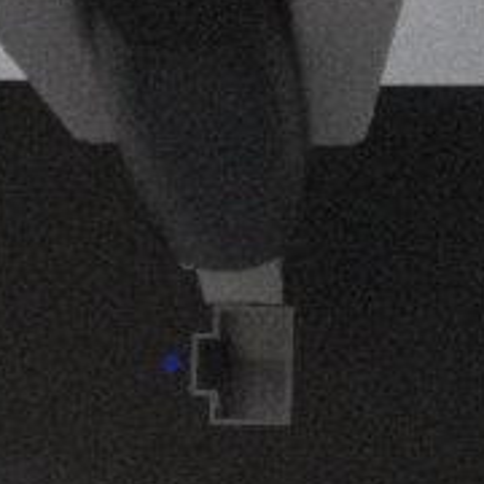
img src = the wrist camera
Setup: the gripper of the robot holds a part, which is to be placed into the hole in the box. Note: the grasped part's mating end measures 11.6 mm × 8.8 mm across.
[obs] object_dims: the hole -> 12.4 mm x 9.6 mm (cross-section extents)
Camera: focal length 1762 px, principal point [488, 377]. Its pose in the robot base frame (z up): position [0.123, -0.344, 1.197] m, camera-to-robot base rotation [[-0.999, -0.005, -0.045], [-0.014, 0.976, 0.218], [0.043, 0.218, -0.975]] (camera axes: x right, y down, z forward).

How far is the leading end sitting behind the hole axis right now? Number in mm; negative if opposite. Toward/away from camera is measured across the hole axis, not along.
-0.8

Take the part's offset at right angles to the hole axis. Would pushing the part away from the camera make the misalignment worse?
No

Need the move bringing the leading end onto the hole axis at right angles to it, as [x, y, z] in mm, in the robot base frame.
[2.2, -0.3, -0.2]

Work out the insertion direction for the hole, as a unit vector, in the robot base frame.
[0.00, 0.53, -0.85]

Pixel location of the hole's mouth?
[252, 364]

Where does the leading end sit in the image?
[245, 244]

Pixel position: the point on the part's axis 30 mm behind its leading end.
[211, 80]

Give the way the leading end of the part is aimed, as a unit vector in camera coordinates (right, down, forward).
[-0.04, 0.33, 0.94]

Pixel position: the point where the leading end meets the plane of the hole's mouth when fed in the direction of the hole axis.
[272, 367]

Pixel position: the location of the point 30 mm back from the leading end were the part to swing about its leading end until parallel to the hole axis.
[211, 80]

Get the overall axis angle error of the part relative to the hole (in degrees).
0°
